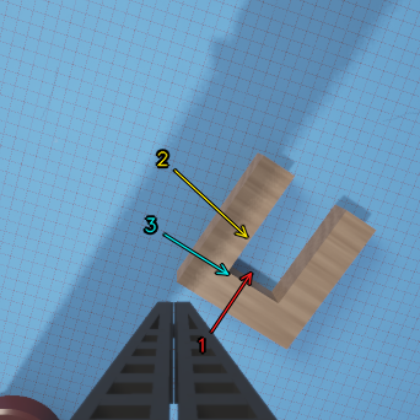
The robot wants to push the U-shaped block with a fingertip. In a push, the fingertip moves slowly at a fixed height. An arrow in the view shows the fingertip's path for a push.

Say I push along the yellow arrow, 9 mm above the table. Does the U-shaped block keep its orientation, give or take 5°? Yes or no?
Yes
